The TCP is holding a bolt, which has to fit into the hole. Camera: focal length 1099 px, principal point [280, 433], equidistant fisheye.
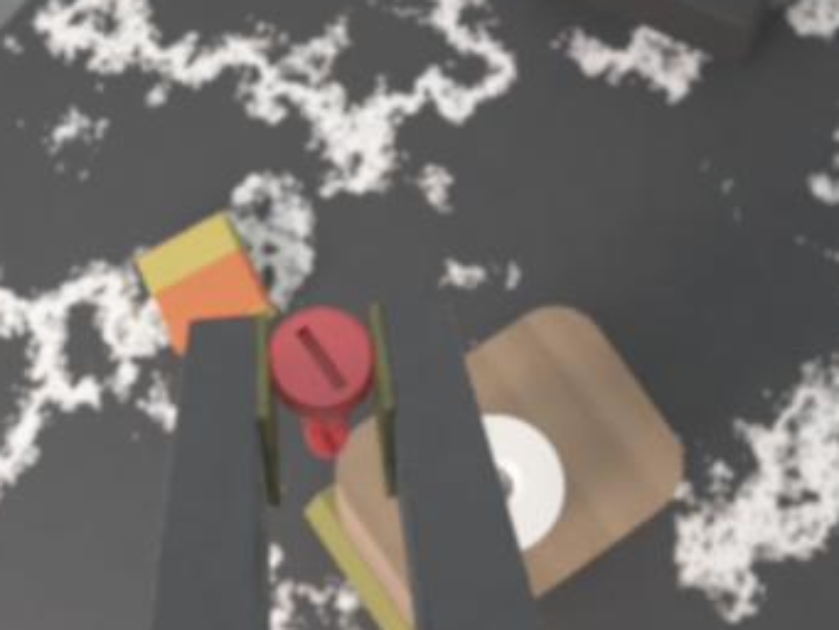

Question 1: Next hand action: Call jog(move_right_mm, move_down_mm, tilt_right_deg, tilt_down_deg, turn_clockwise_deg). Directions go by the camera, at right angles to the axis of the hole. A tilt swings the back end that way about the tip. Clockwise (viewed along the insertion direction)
jog(25.6, 5.2, 0, 0, 0)
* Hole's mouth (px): [494, 484]
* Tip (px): [327, 437]
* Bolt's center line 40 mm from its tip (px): [322, 366]
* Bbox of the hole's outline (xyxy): [472, 463, 515, 506]
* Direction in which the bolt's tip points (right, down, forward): [0.06, 0.19, 0.98]
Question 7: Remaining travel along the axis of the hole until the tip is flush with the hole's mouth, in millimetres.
Unclear from nearly end-on: about 3 to 21 mm. A look from the side would settle it.
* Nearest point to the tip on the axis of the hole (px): [507, 470]
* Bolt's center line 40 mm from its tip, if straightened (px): [322, 366]
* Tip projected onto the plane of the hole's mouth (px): [329, 453]
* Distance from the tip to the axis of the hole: 26 mm
